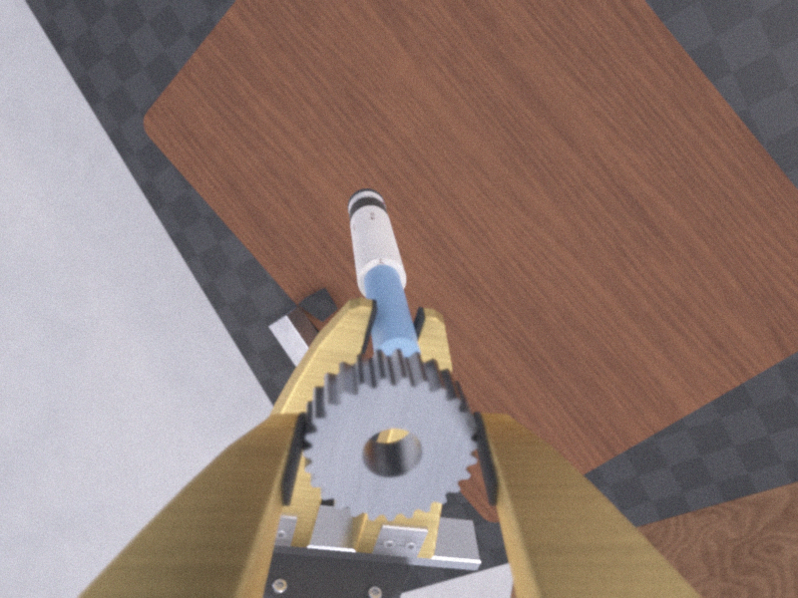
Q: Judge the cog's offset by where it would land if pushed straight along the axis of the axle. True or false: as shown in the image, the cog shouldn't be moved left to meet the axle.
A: True
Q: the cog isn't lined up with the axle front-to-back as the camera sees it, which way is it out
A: forward, toward the camera
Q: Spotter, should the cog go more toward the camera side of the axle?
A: No
